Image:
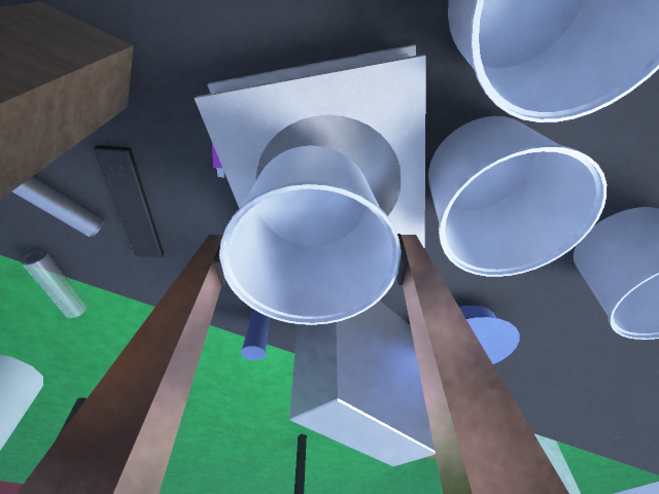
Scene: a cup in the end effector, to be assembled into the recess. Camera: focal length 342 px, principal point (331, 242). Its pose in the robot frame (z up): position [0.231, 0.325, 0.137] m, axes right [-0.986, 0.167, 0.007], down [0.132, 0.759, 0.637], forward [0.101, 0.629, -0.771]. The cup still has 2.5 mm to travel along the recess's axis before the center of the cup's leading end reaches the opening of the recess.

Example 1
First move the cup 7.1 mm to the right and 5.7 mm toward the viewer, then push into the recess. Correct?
Not yet. Tilt the cup's back end 3 deg away from the viewer, pivoting on its leading end. Then make that move, and push it straight in.

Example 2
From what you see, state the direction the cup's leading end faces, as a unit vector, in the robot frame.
[0.04, 0.05, -1.00]

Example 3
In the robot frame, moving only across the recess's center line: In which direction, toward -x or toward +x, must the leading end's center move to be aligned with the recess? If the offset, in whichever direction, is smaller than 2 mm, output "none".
-x

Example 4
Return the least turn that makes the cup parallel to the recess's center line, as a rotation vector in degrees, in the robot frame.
[-3, 2, 0]

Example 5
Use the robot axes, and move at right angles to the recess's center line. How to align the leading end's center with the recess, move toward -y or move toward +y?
-y
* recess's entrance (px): (328, 187)
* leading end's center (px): (312, 200)
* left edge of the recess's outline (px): (256, 184)
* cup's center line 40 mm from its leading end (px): (311, 256)
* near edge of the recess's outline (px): (332, 115)
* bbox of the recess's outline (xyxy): [256, 115, 401, 243]
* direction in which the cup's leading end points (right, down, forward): [-0.04, -0.59, 0.80]
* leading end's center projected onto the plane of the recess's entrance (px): (312, 197)
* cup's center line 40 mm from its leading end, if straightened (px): (308, 261)
